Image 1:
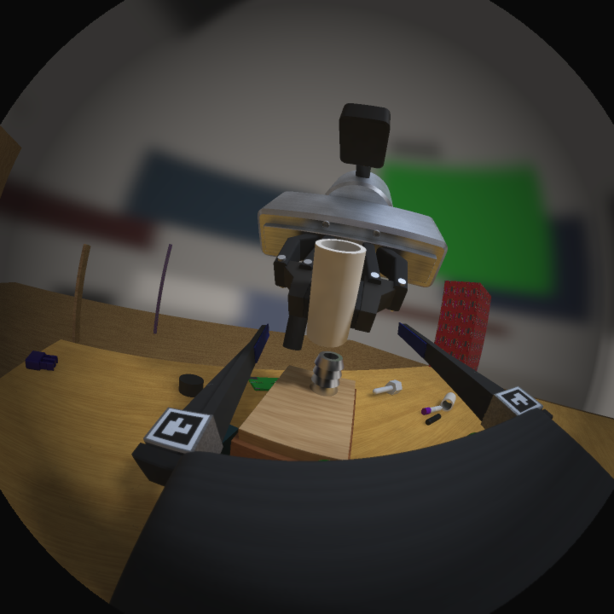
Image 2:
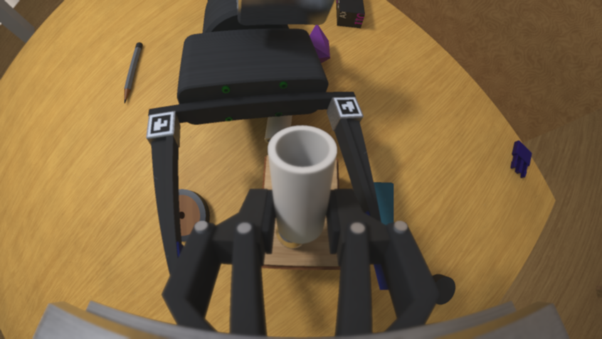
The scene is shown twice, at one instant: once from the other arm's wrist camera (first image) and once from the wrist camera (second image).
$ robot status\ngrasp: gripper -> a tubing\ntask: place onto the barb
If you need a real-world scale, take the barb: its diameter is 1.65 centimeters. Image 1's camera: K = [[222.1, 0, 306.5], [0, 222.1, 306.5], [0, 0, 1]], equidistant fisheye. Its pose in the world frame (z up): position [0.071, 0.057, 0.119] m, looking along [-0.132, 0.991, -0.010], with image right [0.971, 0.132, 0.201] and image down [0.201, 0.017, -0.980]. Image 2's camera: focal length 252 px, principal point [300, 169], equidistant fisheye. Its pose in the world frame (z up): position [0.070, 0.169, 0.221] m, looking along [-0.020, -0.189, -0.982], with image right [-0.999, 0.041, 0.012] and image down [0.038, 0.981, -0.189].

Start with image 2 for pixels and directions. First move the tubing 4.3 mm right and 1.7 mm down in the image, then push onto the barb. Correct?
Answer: No. That move goes the wrong way. Tilt the tubing's rear end 20 degrees down in the image, pivoting on its leading end. Move the tubing 4.3 mm left and 1.7 mm down in the image. Then guide it straight on.
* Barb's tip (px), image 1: [331, 356]
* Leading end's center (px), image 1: [327, 334]
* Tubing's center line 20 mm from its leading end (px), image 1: [332, 300]
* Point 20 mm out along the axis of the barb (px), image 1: [338, 320]
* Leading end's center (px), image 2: [300, 222]
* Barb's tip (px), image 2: [291, 230]
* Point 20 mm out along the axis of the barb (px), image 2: [290, 223]
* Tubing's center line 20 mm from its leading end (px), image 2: [301, 197]
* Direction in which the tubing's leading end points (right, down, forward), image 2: [-0.01, 0.67, 0.75]
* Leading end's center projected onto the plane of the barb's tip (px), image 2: [300, 226]
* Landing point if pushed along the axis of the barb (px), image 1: [322, 355]
